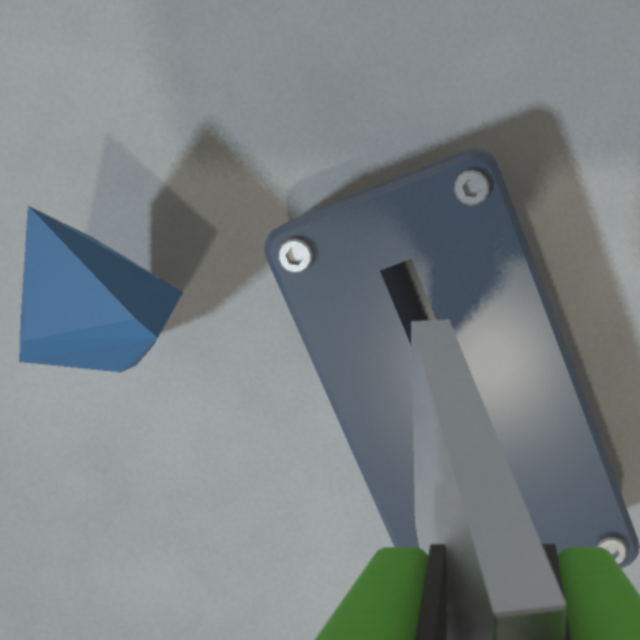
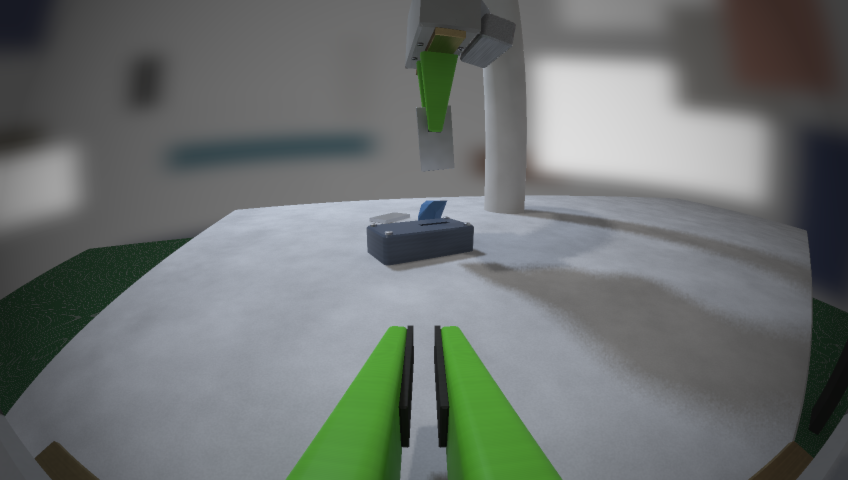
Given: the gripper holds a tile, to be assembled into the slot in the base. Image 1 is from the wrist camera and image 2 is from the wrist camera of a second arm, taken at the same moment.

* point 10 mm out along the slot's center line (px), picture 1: (422, 355)
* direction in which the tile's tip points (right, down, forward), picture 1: [-0.19, -0.32, 0.93]
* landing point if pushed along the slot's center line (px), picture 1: (446, 331)
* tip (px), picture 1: (431, 424)
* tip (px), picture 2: (437, 169)
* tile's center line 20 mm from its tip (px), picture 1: (455, 516)
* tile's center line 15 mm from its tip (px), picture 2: (436, 151)
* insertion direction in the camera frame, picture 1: [-0.01, -0.21, 0.98]
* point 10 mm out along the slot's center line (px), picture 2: (434, 212)
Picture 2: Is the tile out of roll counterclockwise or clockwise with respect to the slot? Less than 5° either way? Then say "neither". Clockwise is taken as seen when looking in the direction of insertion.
clockwise
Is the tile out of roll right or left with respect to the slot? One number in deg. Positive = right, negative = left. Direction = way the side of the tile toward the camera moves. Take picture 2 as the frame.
-21
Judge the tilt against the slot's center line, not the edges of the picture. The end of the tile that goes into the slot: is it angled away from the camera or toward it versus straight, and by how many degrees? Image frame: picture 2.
Away from the camera, 11°
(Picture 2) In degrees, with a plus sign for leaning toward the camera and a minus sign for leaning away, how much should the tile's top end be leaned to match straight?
-11°
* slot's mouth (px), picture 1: (426, 339)
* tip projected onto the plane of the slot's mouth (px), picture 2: (437, 224)
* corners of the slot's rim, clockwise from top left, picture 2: (418, 224), (446, 221), (450, 222), (421, 225)
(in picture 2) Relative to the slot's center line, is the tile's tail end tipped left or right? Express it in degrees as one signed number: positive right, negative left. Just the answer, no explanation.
-4
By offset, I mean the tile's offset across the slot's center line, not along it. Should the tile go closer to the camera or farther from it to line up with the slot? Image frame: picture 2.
Farther
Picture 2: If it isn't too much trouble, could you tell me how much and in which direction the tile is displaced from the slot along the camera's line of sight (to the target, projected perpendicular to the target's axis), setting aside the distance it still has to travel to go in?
3.2 mm toward the camera
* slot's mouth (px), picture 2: (434, 223)
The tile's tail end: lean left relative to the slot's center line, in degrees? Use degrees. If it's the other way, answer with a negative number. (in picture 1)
-10
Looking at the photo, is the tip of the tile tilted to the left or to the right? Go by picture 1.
To the left.
